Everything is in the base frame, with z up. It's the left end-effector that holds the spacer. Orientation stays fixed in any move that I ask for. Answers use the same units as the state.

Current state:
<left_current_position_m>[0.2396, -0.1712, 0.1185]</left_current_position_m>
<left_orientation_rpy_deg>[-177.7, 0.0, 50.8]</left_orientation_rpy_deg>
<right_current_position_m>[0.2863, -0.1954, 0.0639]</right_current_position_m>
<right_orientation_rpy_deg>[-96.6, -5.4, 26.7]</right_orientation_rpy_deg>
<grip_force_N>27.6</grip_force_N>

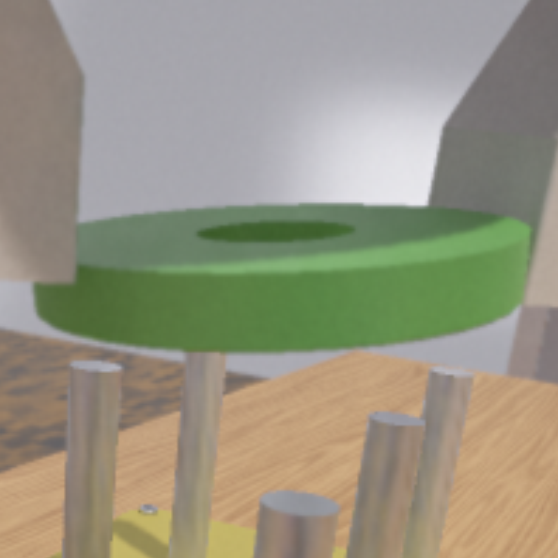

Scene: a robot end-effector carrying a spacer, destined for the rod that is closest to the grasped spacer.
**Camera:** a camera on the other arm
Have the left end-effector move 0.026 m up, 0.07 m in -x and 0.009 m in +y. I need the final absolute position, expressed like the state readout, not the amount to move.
[0.1696, -0.1622, 0.1445]

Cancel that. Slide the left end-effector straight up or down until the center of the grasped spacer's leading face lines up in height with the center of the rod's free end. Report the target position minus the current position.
[0.0000, 0.0000, -0.0209]
